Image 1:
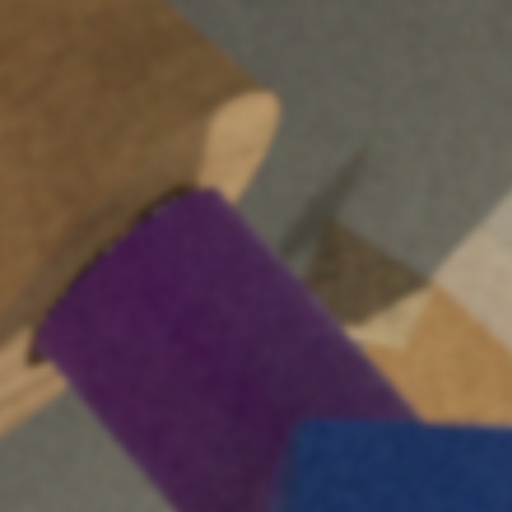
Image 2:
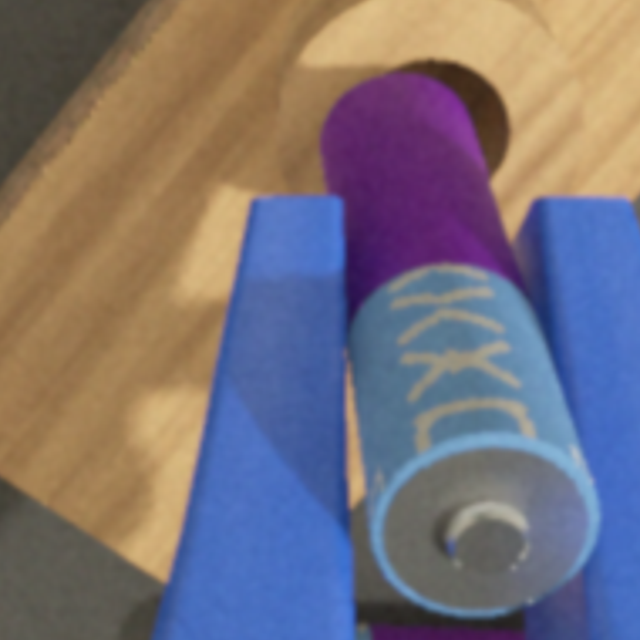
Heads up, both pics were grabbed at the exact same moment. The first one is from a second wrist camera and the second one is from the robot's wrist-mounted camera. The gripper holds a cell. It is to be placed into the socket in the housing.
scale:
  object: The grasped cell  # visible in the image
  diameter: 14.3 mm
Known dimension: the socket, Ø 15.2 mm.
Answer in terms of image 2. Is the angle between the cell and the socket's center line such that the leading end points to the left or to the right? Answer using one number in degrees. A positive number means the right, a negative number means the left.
-1
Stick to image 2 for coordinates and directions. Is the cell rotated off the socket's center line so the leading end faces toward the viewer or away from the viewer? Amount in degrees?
6° toward
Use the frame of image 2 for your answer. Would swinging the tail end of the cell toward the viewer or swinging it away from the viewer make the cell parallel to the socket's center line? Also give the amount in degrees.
6° toward
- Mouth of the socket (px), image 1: (114, 274)
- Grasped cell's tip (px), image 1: (125, 264)
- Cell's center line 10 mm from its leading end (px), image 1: (235, 391)
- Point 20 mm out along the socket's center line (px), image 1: (357, 503)
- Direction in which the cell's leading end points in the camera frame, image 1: [-0.65, -0.72, 0.25]
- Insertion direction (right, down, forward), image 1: [-0.72, -0.65, 0.25]
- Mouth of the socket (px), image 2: (430, 134)
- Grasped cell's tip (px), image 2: (395, 140)
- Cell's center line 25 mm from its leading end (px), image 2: (431, 295)
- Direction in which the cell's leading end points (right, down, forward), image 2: [-0.04, -0.35, 0.94]
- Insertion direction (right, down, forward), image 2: [0.00, -0.26, 0.97]
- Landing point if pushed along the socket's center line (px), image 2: (394, 136)
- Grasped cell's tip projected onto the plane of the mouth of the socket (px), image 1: (115, 255)
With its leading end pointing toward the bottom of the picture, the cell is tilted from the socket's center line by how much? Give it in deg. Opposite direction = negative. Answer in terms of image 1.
-6
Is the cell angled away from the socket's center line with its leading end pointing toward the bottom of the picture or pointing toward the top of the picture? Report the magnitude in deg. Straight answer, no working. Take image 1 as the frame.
6° up
